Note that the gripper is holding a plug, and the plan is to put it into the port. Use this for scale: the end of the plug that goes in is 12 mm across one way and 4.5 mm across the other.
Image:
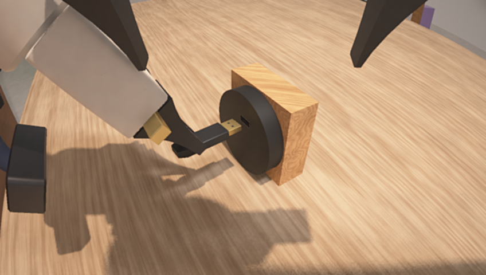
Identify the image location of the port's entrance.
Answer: [245, 121]

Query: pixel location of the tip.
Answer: [236, 124]

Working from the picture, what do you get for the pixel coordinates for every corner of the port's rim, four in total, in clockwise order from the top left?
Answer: [240, 114], [249, 123], [249, 128], [240, 119]

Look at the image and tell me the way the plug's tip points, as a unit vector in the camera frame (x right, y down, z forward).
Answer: [0.80, -0.38, 0.46]

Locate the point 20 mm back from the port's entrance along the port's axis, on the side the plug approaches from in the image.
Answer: [222, 130]

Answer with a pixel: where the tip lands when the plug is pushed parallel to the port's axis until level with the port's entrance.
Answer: [245, 121]

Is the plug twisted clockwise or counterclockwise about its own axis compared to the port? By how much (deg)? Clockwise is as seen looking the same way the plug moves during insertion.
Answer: Can't tell exactly from this view: somewhere between 6° clockwise and 24° counterclockwise. I'd look again from closer, or from another side.

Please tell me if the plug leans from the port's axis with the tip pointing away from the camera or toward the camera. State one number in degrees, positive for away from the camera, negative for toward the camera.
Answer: 2

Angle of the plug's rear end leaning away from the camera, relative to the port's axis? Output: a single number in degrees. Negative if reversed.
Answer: -2
